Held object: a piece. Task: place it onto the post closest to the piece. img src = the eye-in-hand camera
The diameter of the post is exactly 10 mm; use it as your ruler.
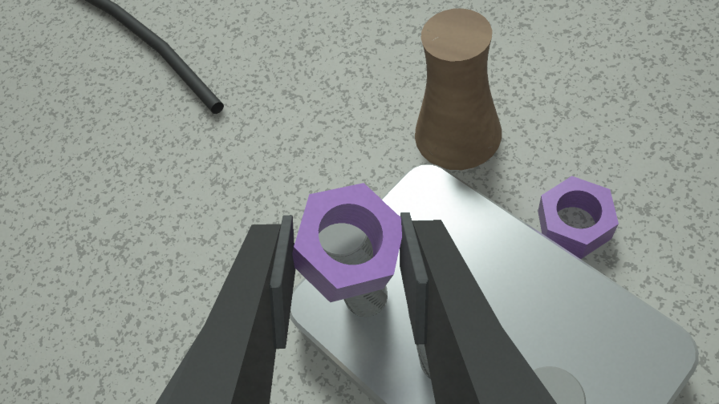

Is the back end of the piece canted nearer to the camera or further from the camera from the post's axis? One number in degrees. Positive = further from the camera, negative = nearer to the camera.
-11
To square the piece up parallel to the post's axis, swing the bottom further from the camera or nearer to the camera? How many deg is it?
11° nearer
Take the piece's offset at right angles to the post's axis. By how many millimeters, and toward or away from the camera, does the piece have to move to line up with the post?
5.9 mm away from the camera.
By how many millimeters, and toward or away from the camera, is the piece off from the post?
5.9 mm toward the camera.
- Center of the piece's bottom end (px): [343, 251]
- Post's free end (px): [341, 231]
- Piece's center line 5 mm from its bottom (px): [347, 241]
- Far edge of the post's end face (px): [333, 209]
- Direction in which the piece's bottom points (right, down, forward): [-0.17, 0.40, 0.90]
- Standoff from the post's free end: 4.1 mm
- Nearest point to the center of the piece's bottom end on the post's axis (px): [337, 220]
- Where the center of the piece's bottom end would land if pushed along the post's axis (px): [347, 261]
